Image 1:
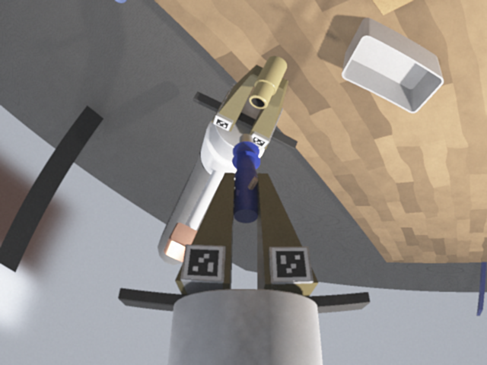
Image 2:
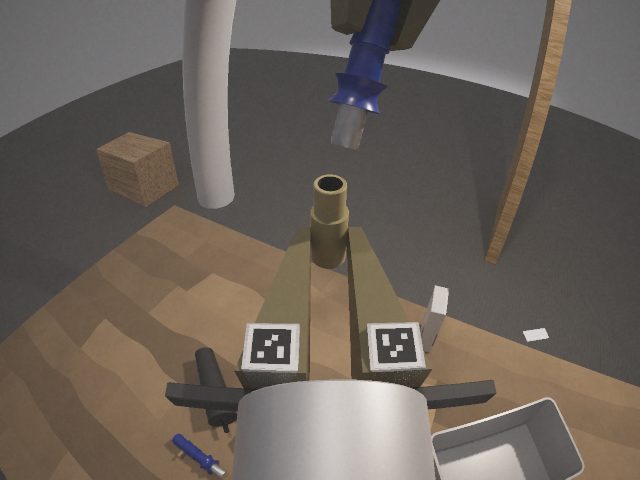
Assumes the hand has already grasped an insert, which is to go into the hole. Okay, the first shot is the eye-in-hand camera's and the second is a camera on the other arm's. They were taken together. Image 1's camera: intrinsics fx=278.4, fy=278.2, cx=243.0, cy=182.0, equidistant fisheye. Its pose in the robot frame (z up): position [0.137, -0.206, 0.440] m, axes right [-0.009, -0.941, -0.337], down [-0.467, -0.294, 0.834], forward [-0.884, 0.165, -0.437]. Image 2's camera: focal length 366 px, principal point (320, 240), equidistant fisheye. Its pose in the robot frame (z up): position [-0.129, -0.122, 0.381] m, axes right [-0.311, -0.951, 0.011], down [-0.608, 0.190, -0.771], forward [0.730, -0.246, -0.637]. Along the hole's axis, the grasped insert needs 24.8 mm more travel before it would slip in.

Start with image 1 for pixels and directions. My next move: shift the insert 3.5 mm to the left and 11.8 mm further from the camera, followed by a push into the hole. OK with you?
Not yet. That move goes the wrong way. Tilt the insert's rear end 15° to the left and 26° further from the camera, pivoting on its tip. Move the insert 3.5 mm to the left and 11.8 mm nearer to the camera. Then push it straight in.
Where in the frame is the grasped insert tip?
(246, 139)
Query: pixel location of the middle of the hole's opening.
(257, 102)
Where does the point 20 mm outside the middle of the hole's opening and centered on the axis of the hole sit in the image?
(247, 123)
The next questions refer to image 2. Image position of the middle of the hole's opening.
(330, 183)
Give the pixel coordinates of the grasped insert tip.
(344, 146)
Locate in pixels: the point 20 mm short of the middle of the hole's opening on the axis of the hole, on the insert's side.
(331, 141)
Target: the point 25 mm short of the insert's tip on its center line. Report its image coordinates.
(361, 77)
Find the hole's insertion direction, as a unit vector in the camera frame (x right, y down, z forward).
[0.00, 0.70, 0.71]
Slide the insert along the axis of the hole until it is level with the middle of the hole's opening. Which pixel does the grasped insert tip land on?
(341, 201)
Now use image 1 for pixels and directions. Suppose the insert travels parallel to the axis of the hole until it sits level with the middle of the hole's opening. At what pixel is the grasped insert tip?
(258, 113)
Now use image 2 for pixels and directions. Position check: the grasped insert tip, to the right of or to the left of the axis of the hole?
Right
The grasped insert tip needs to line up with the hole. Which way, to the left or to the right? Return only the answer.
Left
